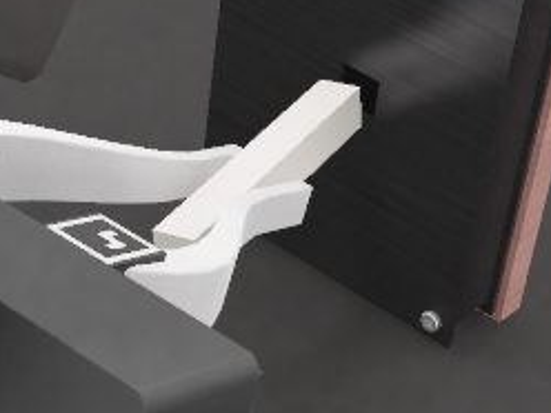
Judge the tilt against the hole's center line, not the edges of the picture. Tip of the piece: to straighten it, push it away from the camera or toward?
Toward
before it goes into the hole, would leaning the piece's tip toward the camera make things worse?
no
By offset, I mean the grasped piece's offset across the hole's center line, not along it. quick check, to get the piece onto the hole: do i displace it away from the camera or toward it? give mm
toward the camera, 2.0 mm
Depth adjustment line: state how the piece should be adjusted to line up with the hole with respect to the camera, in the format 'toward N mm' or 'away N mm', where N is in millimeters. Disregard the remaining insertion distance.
toward 2.0 mm
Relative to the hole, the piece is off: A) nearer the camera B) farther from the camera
B
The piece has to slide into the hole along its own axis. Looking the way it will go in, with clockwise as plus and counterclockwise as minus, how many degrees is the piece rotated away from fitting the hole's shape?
-12°
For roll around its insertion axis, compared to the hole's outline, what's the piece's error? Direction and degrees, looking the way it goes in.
Counterclockwise 12°
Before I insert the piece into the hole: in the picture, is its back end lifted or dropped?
Dropped
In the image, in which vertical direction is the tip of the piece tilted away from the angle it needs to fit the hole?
Up
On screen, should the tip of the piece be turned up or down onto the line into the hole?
down
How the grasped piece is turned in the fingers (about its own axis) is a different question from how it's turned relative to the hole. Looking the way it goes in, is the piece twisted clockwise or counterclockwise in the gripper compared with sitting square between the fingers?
It's twisted counterclockwise in the gripper.
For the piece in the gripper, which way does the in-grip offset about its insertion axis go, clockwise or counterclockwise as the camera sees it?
counterclockwise
